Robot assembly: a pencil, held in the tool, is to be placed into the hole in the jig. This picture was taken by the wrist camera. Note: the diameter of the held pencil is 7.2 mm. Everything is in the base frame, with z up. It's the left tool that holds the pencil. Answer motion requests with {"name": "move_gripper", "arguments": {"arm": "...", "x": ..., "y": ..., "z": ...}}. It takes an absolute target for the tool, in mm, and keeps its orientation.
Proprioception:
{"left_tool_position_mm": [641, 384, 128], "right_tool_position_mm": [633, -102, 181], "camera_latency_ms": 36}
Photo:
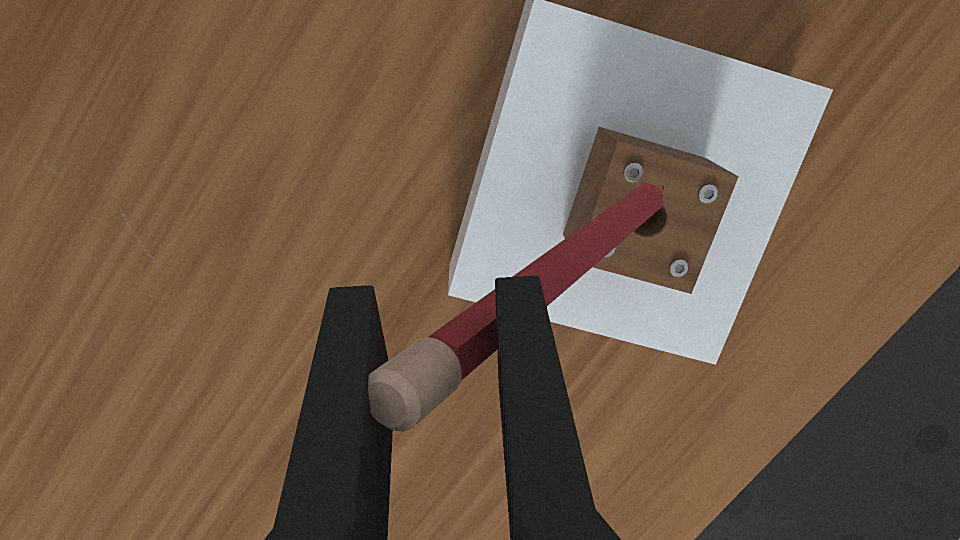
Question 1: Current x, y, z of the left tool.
[641, 384, 128]
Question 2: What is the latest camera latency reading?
36 ms
